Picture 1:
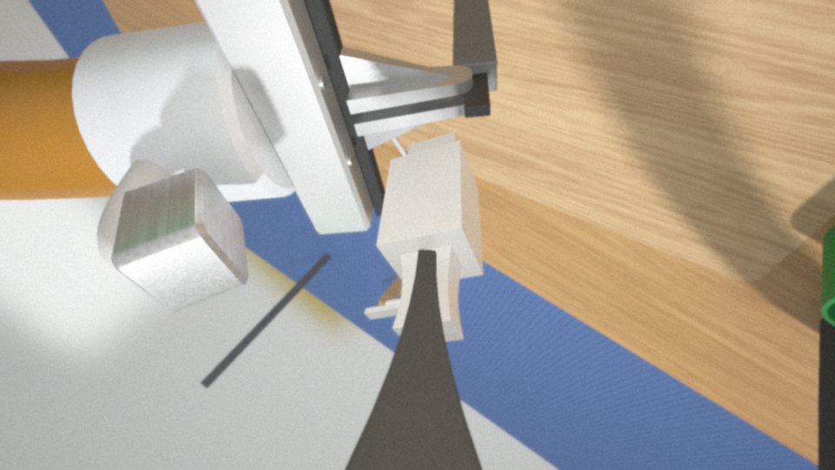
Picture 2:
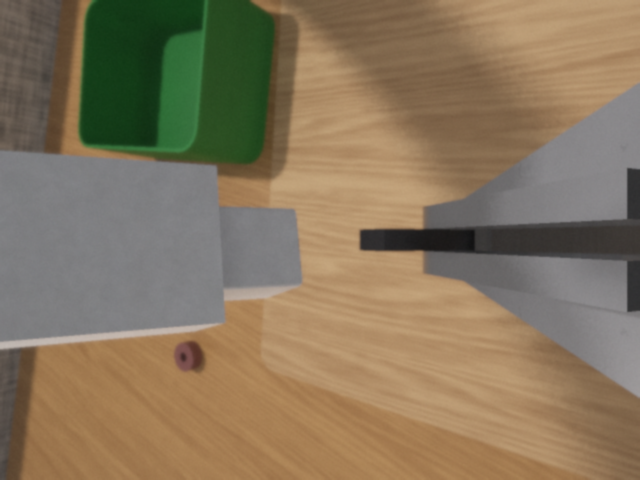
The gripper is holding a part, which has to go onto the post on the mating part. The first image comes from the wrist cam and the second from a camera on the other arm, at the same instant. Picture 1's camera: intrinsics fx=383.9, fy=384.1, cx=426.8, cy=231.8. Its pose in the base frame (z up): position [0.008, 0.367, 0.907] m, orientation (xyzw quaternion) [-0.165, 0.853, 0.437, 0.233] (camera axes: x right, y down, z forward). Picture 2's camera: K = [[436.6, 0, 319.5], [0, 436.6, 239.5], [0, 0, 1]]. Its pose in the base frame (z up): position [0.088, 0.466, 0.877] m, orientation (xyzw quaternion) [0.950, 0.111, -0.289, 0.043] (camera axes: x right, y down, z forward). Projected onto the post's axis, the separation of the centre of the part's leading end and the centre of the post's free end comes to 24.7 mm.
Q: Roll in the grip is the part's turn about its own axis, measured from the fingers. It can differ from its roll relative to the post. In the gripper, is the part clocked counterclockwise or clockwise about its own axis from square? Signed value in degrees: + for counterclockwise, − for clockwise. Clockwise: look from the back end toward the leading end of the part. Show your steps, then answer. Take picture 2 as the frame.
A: Across its leading end, its midline runs from (277, 222) to (283, 292)
Square in the fingers, that would run from (282, 221) to (278, 291)
So it's rolled about 23° counterclockwise
Final answer: 23

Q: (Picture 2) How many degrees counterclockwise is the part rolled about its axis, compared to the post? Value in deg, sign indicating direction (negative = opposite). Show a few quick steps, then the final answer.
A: Across its leading end, its midline runs from (277, 222) to (283, 292)
Matched to the post, that would run from (280, 220) to (280, 292)
So it's rolled about 13° counterclockwise
Final answer: 13

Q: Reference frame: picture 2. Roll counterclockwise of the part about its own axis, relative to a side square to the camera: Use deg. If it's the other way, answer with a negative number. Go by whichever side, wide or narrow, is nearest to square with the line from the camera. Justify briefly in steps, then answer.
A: Across its leading end, its midline runs from (277, 222) to (283, 292)
Square to the camera, that would run from (279, 221) to (281, 292)
So it's rolled about 11° counterclockwise
Final answer: 11

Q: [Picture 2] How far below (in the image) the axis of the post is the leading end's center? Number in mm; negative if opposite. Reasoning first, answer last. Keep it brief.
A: Leading end at (280, 256), post at (371, 239)
Gap along the axis ≈ 24.7 mm
Pushed straight on, it lands at (414, 254)
Its miss has a component of 14.7 px toward the bottom of the picture
Scale that way ≈ 5.34 px/mm
Offset = 14.7 / 5.34 = 2.8 mm
Final answer: 2.8

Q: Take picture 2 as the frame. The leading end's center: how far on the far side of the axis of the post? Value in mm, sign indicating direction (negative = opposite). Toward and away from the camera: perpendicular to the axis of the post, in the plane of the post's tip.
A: -13.5

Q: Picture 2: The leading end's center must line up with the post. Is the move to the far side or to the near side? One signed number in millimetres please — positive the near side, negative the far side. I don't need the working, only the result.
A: -13.5

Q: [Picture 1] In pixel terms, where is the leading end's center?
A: (436, 151)

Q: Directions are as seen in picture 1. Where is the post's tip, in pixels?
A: (477, 111)

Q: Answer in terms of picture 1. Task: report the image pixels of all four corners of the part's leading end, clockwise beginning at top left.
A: (407, 144), (455, 131), (465, 157), (420, 169)

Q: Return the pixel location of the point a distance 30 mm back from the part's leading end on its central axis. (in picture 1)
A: (433, 221)

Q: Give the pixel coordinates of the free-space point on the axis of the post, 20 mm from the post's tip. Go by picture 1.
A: (479, 145)

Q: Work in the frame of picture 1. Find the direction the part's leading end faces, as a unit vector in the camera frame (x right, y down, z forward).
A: [0.04, -0.76, 0.65]

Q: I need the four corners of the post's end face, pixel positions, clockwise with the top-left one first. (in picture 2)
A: (359, 229), (384, 228), (384, 251), (359, 250)

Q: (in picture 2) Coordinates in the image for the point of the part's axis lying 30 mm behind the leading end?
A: (42, 261)

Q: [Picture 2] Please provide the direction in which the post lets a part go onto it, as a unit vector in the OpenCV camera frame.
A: [0.90, 0.00, 0.44]

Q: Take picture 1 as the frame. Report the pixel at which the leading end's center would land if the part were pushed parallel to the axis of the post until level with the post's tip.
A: (439, 108)

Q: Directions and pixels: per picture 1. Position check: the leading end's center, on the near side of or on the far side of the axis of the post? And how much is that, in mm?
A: near side, 1.6 mm

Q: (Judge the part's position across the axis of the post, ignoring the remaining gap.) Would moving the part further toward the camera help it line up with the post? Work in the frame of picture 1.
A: No
